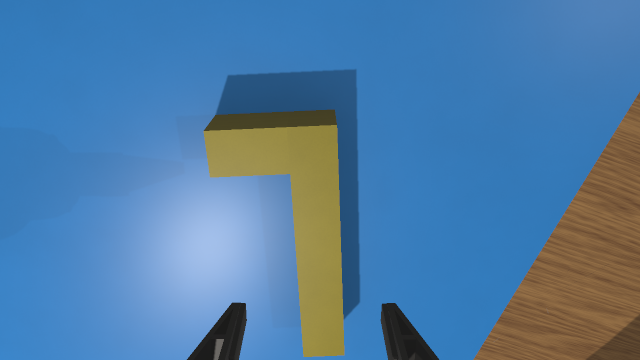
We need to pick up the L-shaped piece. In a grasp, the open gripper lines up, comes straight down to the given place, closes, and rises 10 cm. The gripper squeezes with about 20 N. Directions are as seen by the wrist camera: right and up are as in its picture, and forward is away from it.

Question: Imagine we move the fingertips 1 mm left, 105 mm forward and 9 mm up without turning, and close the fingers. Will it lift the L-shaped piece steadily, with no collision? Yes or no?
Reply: No

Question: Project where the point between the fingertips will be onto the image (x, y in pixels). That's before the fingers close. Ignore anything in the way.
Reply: (314, 238)

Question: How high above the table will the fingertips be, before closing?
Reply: 38 mm
